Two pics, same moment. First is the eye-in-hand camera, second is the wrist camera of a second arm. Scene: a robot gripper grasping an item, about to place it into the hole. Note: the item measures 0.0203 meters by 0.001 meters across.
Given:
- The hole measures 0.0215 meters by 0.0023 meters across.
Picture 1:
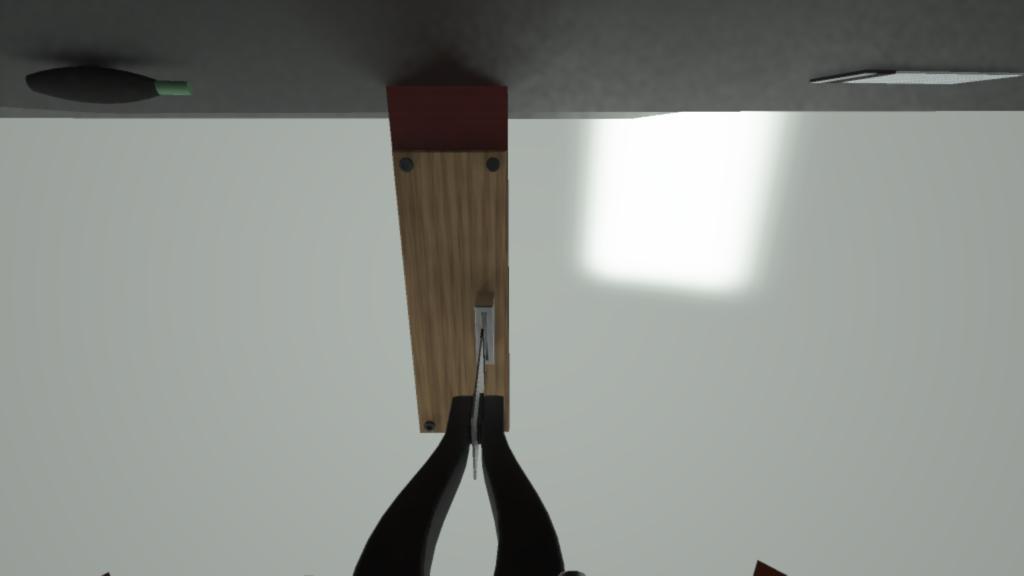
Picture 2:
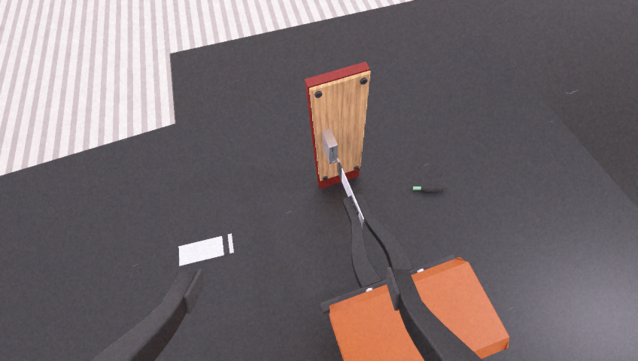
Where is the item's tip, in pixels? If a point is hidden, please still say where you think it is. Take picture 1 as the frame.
[483, 347]

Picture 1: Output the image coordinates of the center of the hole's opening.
[484, 336]

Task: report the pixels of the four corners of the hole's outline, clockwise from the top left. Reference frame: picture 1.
[481, 312], [486, 312], [488, 359], [482, 359]

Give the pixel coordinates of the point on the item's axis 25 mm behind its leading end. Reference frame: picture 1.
[480, 385]

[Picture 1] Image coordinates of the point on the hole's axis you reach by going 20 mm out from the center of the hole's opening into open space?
[482, 361]

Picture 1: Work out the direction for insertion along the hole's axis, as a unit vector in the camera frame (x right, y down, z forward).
[-0.02, -0.35, 0.94]

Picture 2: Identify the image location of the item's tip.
[337, 164]

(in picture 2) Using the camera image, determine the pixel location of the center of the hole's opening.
[333, 155]

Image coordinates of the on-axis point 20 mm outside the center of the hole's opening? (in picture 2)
[342, 175]

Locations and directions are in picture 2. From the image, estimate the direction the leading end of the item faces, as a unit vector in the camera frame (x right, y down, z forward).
[-0.33, -0.83, 0.46]

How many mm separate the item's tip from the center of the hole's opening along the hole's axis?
9.5 mm

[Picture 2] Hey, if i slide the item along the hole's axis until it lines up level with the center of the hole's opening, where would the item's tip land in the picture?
[333, 155]

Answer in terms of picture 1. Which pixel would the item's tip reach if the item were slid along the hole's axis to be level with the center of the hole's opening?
[484, 336]
